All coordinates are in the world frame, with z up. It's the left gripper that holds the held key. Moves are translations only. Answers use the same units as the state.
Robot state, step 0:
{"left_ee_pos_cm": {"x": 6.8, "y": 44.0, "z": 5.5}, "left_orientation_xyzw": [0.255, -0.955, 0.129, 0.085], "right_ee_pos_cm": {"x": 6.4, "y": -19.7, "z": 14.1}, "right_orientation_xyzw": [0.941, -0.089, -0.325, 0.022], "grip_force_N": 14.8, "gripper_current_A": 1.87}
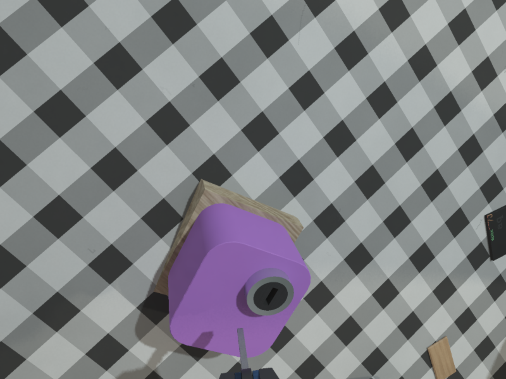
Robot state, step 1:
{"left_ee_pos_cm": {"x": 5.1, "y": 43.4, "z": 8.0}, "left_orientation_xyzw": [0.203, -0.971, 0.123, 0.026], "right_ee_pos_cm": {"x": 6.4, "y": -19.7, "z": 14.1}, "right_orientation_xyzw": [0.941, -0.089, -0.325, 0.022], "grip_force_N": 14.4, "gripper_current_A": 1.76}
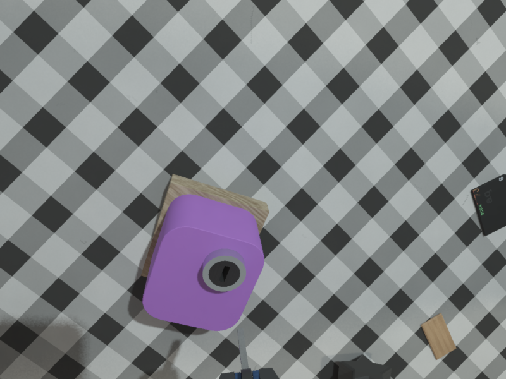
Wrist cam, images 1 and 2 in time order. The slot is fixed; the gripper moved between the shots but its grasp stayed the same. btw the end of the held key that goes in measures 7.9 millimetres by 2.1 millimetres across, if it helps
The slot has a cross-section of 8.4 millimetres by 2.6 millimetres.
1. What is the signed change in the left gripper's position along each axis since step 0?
{"x": -1.7, "y": -0.6, "z": 2.5}
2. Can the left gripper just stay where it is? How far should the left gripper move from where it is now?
{"x": 0.0, "y": 0.0, "z": 0.0}
